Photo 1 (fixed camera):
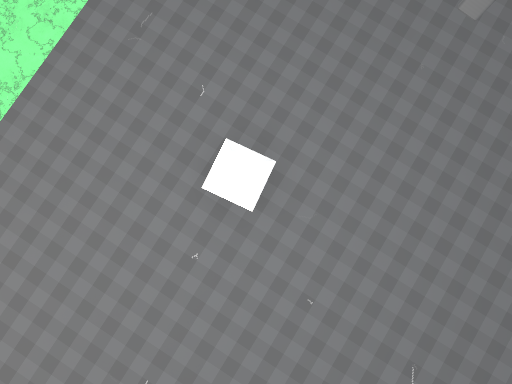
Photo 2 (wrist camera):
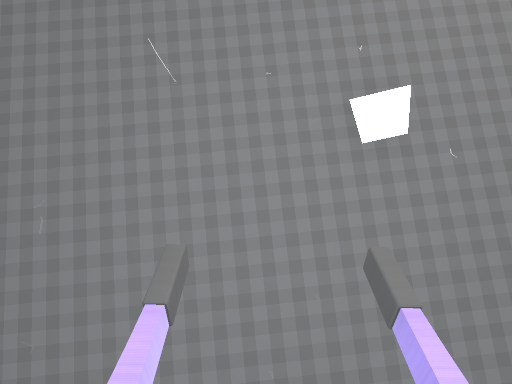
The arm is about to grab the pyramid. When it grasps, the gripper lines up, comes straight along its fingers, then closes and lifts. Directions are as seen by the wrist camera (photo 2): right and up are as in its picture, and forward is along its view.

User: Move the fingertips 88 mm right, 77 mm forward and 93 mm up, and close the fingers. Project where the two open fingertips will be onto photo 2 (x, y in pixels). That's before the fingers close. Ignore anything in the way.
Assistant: (338, 100) and (447, 102)

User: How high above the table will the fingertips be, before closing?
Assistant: 22 mm

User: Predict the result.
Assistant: It's held firmly, and lifts cleanly.

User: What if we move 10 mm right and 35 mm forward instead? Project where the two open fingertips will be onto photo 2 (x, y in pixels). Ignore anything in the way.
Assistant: (221, 241) and (359, 243)

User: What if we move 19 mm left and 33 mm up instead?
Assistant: (144, 180) and (321, 182)

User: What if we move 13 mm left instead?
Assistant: (158, 256) and (335, 258)
